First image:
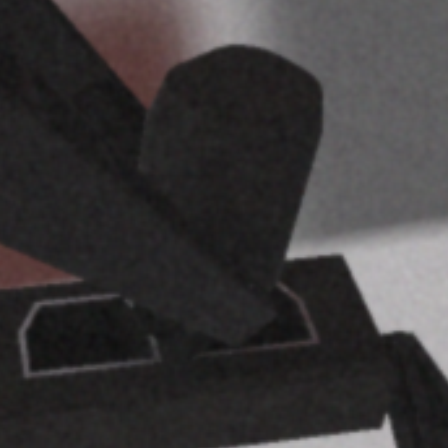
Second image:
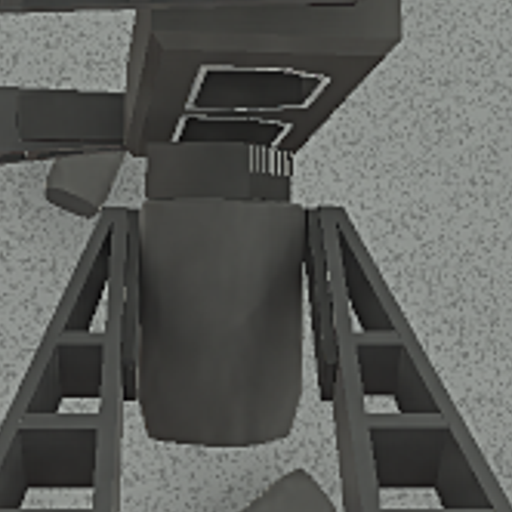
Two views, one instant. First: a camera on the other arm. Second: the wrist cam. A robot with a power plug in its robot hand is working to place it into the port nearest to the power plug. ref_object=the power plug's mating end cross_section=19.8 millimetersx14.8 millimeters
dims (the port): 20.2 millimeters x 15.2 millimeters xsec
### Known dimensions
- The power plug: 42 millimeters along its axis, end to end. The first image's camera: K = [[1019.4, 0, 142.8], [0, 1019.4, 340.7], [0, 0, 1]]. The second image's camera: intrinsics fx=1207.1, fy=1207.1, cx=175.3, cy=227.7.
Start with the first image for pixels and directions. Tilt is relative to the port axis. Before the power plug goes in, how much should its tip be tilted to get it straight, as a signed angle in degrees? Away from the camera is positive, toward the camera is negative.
+2°
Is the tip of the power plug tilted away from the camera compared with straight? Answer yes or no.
no
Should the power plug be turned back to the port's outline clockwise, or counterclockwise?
clockwise
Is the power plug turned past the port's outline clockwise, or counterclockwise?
counterclockwise
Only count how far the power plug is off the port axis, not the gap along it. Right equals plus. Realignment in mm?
8 mm
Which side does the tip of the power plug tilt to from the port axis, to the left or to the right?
left
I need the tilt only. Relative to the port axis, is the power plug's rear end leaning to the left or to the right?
right
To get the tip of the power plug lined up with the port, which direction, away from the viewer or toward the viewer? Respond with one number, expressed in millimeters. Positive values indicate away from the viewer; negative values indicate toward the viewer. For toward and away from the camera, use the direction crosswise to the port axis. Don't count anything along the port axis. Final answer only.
+4
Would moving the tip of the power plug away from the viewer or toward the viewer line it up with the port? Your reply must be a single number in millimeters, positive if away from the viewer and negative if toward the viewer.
+4
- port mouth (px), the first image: (242, 314)
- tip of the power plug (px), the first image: (193, 310)
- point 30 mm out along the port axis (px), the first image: (259, 168)
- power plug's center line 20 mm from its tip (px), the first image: (215, 213)
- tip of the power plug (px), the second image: (225, 146)
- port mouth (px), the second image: (230, 133)
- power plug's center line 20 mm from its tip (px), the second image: (223, 284)
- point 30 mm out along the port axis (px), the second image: (229, 329)
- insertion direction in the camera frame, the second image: [0.01, -0.99, 0.14]
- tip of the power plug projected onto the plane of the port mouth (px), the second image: (226, 120)
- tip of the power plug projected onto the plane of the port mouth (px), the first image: (192, 328)
